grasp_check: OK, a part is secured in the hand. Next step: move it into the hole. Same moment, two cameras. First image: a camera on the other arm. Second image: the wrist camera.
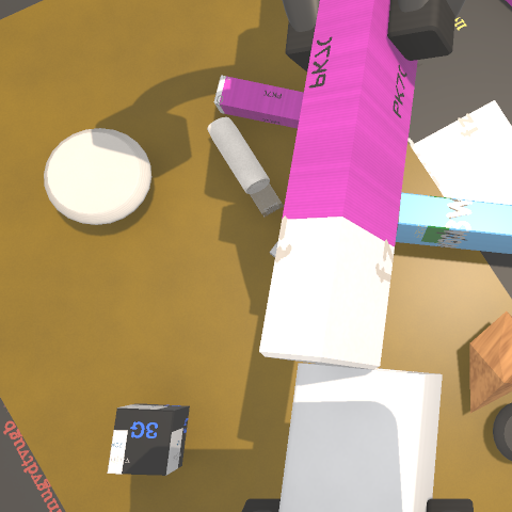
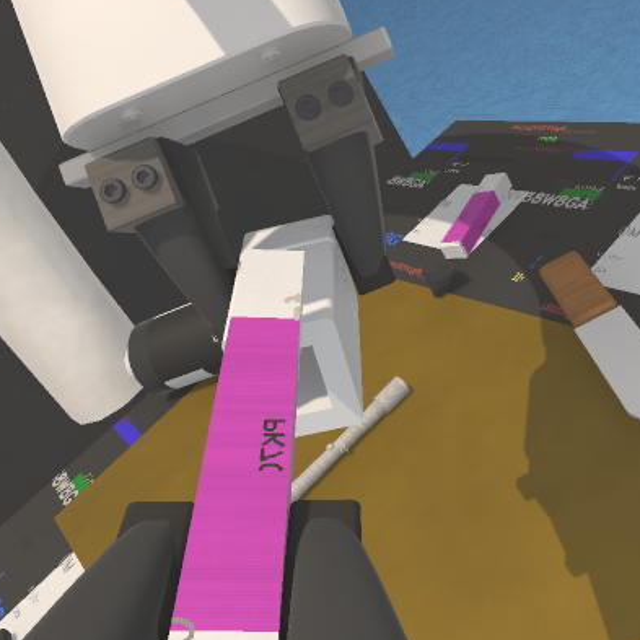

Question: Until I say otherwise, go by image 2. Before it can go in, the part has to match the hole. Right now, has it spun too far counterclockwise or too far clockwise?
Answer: clockwise
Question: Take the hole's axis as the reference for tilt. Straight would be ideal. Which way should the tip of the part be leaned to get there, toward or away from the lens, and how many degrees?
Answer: Away from the lens, 2°
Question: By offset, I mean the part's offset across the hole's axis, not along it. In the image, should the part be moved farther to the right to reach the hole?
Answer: Yes
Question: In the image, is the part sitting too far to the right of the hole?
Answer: No
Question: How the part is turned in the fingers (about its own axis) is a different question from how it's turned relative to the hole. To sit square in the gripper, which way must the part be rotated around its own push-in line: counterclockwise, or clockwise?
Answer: It must be rotated counterclockwise, by 3 degrees.
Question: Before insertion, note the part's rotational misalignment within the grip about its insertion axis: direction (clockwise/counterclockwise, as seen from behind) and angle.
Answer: Clockwise, 3°
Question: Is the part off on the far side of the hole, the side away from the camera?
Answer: No
